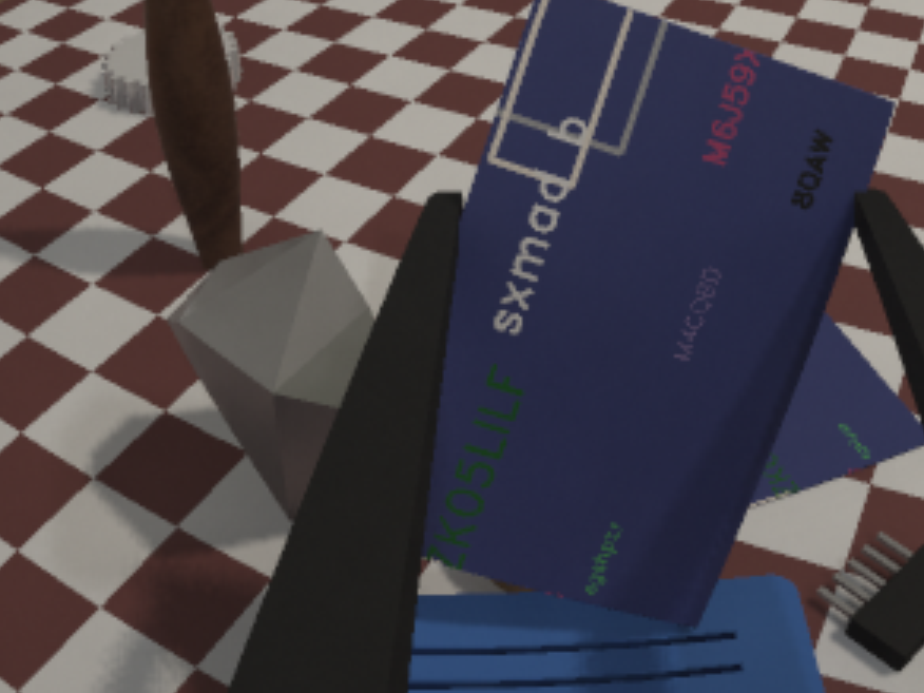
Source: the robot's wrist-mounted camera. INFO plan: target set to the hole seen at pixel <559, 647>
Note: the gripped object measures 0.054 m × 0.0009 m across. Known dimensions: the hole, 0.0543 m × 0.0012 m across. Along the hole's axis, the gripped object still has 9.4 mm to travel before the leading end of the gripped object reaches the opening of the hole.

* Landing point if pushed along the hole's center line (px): (530, 621)
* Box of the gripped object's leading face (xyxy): [364, 539, 688, 627]
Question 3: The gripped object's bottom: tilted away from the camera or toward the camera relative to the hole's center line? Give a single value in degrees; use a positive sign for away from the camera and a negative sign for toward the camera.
-28
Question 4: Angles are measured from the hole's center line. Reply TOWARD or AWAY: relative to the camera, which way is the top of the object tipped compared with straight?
AWAY
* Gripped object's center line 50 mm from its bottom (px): (641, 285)
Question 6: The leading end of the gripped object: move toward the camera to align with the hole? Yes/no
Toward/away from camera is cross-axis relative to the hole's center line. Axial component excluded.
Yes
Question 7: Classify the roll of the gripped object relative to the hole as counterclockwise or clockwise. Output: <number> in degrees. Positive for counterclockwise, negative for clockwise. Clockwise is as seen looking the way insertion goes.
-4
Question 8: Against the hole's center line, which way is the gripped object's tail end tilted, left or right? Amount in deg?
Right, 18°
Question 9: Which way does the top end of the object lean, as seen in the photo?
Right
